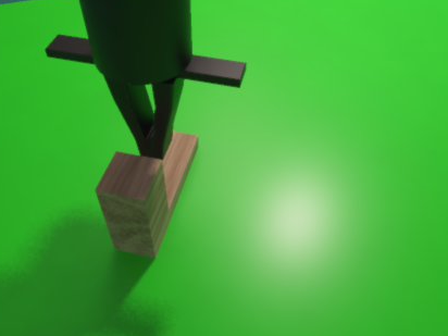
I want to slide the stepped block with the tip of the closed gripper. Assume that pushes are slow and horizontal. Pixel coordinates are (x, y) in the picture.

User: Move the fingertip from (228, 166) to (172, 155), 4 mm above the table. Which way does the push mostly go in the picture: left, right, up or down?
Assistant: left

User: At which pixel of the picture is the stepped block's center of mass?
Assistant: (147, 194)

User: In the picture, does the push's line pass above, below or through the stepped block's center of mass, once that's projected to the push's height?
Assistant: Above it

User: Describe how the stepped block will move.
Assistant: It slides, and turns counterclockwise by about 20° (seen from above).
